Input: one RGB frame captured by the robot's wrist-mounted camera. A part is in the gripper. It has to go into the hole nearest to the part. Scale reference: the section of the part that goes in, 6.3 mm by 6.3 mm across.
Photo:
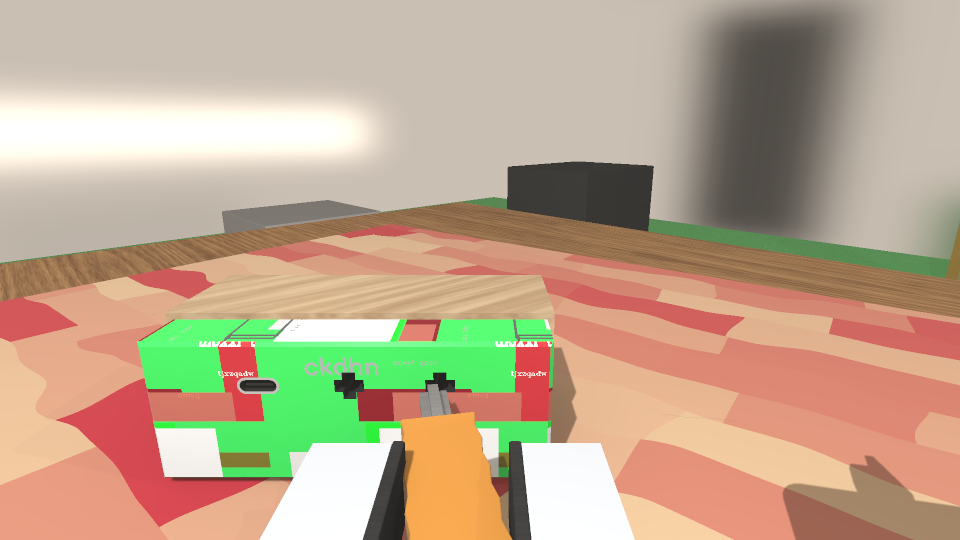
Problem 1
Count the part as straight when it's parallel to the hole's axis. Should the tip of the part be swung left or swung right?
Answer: It should be swung right.
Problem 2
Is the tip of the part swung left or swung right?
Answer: It's swung left.
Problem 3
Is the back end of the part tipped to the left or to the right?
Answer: right
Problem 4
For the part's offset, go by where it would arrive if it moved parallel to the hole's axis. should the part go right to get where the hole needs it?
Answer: yes
